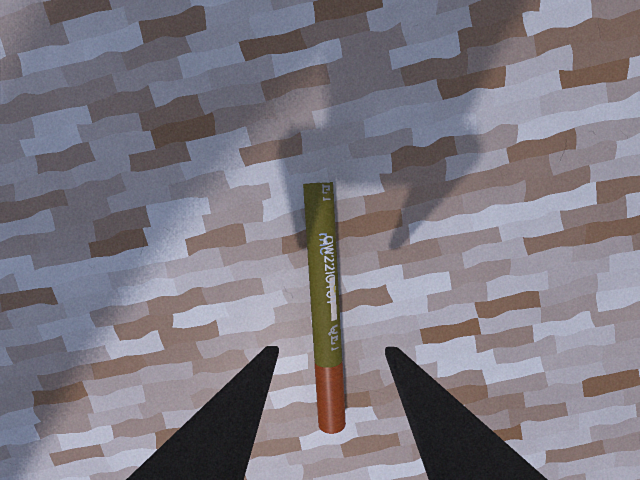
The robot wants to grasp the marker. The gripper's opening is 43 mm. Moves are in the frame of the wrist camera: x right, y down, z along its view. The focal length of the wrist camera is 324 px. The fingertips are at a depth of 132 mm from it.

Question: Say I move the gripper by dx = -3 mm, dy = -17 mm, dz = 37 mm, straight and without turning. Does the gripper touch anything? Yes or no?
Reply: No

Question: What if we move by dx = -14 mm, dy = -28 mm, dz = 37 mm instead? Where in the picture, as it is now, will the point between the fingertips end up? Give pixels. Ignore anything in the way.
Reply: [301, 273]

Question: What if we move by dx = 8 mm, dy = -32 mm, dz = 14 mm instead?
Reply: [347, 269]
